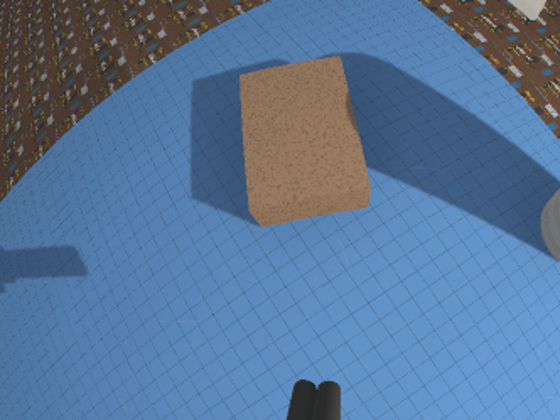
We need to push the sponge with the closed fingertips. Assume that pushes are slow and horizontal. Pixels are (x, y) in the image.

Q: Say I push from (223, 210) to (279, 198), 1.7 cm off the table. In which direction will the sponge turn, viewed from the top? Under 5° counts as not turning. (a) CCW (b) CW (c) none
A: a
